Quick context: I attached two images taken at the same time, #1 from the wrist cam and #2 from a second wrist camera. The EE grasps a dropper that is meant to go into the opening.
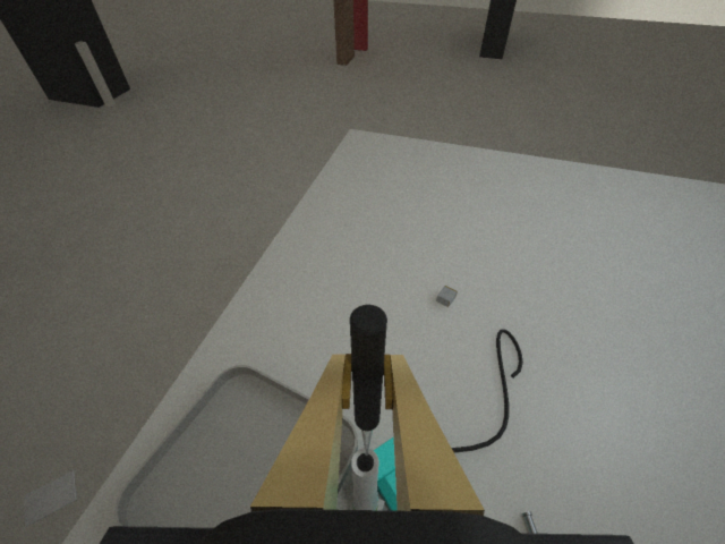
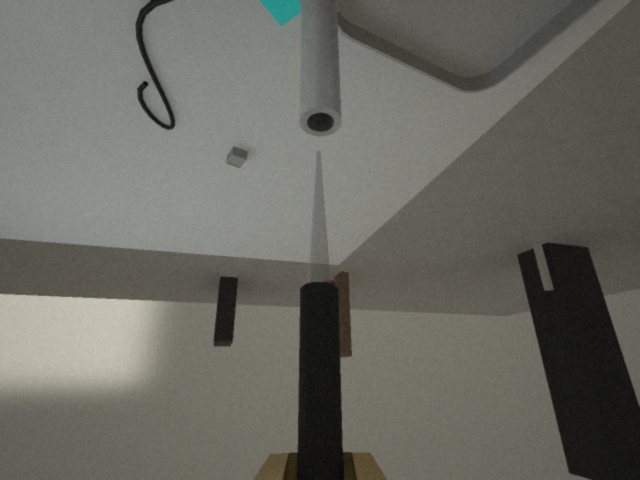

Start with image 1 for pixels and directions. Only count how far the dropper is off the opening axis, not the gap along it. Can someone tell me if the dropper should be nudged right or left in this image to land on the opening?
It should be nudged left.
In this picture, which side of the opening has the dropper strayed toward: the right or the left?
It has strayed toward the right.
